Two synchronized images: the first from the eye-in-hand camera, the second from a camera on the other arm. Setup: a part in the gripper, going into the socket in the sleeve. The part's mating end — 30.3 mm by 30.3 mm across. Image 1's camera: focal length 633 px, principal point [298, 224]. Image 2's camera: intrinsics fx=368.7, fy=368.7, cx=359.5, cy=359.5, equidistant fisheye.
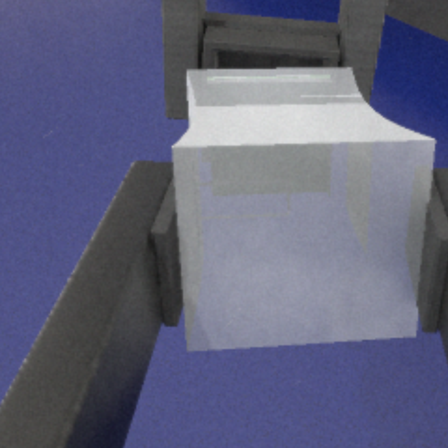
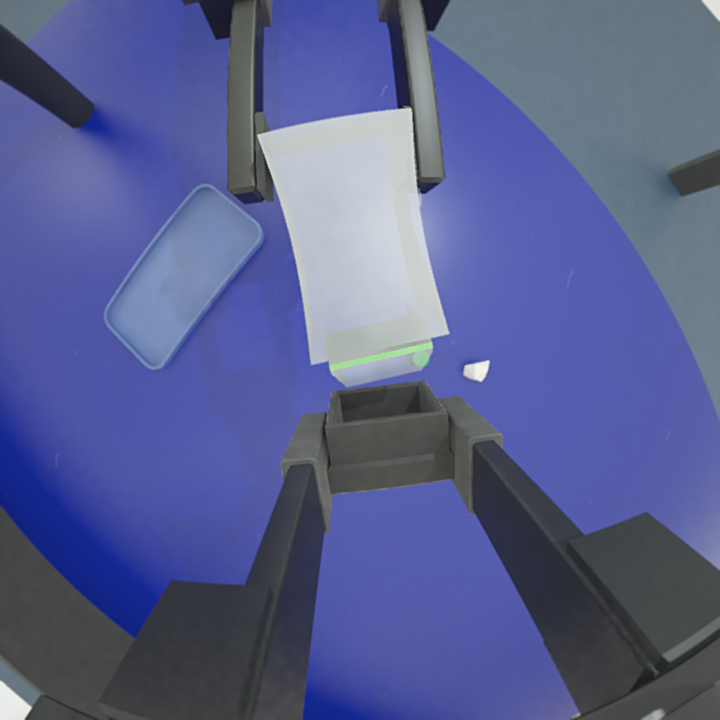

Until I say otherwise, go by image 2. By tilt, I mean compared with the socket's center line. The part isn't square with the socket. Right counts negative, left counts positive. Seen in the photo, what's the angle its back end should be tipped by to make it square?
-4°

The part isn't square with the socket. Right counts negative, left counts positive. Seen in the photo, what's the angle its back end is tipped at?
4°

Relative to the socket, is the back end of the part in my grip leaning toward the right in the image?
No

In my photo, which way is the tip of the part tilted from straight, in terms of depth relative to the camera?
Away from the camera

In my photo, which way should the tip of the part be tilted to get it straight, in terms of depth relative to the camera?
Toward the camera

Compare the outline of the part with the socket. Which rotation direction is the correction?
Clockwise

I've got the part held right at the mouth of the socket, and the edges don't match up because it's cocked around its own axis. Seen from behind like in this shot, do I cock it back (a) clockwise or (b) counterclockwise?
a
